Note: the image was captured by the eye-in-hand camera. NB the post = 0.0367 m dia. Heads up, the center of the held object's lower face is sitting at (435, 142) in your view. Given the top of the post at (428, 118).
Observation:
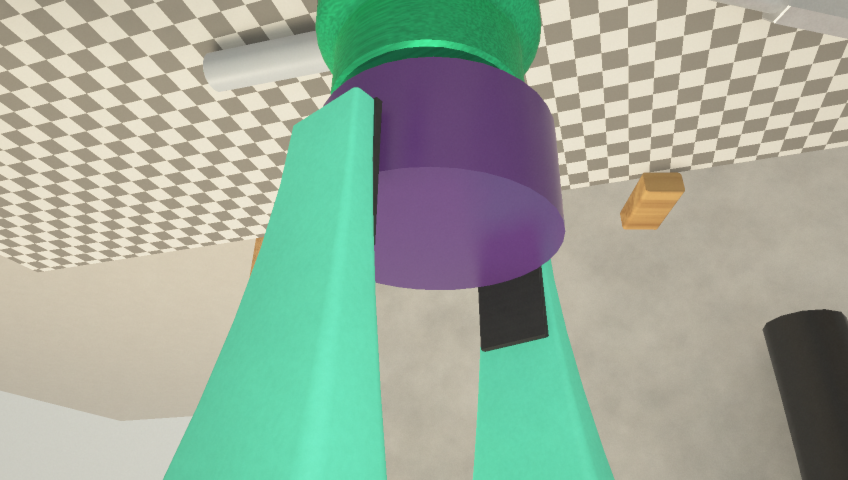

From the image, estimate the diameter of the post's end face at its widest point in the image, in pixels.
189 px
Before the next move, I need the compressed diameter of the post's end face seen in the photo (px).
125 px
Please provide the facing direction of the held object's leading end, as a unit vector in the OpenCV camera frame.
[0.02, -0.89, 0.46]
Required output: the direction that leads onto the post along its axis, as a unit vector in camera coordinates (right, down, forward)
[0.00, -0.88, 0.47]
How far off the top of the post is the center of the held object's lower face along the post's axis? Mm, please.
6.5 mm
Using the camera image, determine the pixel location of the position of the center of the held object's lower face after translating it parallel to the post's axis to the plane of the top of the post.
(435, 114)
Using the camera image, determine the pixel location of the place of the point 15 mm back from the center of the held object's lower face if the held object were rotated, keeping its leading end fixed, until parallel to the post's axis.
(436, 214)
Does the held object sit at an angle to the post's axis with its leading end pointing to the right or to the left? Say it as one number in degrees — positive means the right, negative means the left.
1
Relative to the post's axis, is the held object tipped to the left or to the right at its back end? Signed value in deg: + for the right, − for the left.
-1
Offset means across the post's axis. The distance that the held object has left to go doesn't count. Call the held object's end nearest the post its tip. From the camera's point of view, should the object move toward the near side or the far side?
Toward the far side.
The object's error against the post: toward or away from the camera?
Toward
